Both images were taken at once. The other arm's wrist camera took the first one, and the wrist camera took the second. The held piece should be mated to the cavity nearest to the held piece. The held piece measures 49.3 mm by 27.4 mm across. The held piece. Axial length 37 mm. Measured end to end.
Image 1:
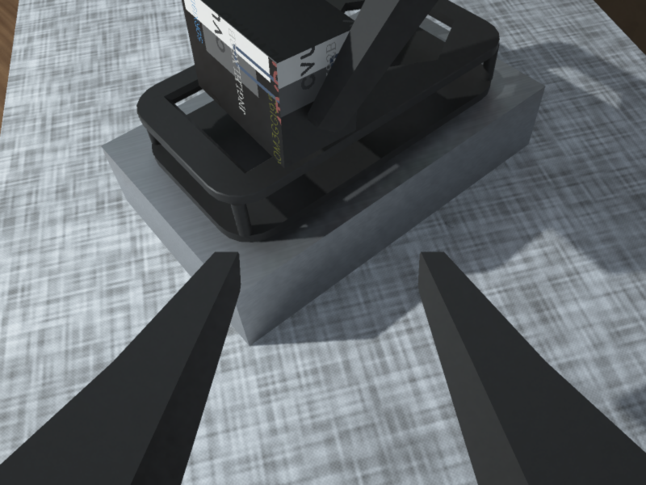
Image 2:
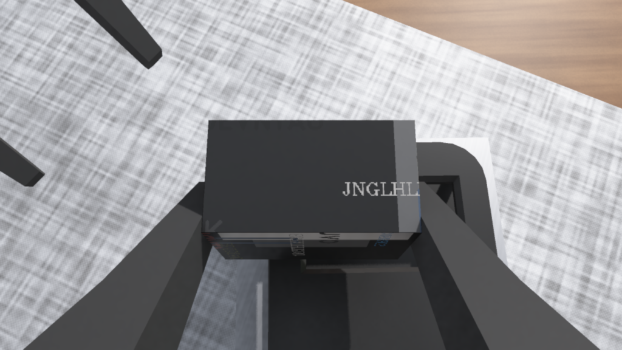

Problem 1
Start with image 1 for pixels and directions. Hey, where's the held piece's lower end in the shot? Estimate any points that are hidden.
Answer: x=274, y=107

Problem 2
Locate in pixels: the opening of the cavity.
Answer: x=239, y=112

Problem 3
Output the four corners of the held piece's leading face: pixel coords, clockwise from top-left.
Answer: x=199, y=86, x=266, y=55, x=355, y=130, x=284, y=168

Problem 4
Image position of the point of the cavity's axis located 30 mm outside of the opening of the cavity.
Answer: x=223, y=40

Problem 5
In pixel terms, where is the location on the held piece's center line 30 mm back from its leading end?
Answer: x=267, y=24

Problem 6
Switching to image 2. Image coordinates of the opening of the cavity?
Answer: x=383, y=222

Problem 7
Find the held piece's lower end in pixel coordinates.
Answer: x=311, y=213

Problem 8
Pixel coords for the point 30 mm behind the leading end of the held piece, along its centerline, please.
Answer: x=311, y=183

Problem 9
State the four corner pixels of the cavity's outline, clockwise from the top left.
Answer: x=304, y=182, x=454, y=180, x=465, y=264, x=306, y=268

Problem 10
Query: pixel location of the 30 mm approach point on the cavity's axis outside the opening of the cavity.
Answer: x=399, y=192

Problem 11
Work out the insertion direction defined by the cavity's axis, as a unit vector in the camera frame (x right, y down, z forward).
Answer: [-0.03, 0.36, 0.93]

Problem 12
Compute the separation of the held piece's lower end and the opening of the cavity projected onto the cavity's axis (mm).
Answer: 16 mm

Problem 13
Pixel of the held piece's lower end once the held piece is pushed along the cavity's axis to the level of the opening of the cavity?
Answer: x=310, y=227

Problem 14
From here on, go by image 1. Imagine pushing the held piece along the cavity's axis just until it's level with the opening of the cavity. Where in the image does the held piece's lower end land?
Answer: x=280, y=144

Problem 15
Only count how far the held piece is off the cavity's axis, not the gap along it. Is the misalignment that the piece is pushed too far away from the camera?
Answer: No

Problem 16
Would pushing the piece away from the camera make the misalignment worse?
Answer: No

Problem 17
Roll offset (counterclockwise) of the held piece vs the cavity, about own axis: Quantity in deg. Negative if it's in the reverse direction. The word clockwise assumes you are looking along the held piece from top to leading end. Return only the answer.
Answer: -1

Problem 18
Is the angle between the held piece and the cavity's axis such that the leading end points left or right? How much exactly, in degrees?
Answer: left, 3 degrees

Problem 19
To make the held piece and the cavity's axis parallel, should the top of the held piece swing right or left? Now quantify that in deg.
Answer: left, 3 degrees

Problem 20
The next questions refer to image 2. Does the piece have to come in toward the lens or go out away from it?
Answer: out

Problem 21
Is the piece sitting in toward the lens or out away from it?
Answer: in

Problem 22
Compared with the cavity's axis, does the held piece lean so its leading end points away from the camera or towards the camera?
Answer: away

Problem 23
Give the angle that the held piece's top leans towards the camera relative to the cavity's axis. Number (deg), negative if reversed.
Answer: 3
